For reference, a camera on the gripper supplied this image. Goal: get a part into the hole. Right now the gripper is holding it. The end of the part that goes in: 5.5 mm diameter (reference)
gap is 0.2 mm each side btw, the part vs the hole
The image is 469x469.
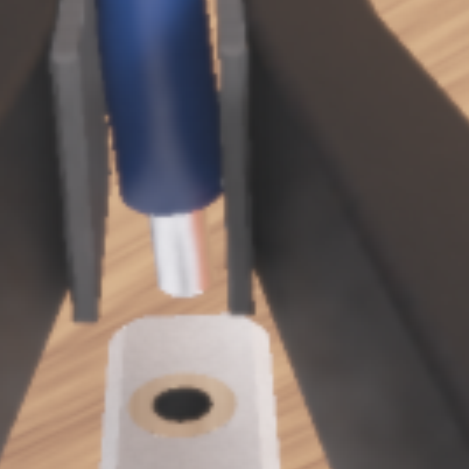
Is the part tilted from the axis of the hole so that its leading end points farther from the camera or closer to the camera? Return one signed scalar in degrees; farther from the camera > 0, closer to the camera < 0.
+3
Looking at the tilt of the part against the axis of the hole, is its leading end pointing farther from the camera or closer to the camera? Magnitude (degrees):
Farther, 3 deg
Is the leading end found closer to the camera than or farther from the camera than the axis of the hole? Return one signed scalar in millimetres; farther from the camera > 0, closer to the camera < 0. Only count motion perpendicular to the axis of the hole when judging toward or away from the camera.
+3.8
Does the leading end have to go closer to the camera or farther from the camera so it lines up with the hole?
Closer
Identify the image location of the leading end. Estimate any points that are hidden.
[187, 285]
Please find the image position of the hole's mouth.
[182, 404]
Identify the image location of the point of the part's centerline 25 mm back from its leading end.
[155, 50]
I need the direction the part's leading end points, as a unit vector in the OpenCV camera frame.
[0.11, 0.88, 0.46]
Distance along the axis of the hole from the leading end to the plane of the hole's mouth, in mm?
10.8 mm
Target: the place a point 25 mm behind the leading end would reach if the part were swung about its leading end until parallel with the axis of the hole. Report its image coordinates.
[174, 42]
